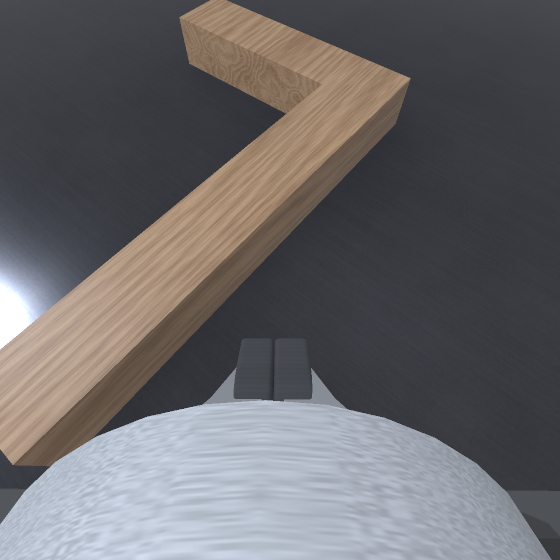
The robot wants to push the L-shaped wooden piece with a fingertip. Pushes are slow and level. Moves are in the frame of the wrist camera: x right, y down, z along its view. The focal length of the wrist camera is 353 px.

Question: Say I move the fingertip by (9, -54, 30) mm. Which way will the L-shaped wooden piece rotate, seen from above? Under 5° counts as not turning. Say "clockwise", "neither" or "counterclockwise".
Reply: neither

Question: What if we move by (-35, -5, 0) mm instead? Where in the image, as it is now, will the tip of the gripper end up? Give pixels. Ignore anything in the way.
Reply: (139, 340)

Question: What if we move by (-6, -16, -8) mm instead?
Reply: (248, 298)

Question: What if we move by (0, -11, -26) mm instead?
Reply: (272, 329)
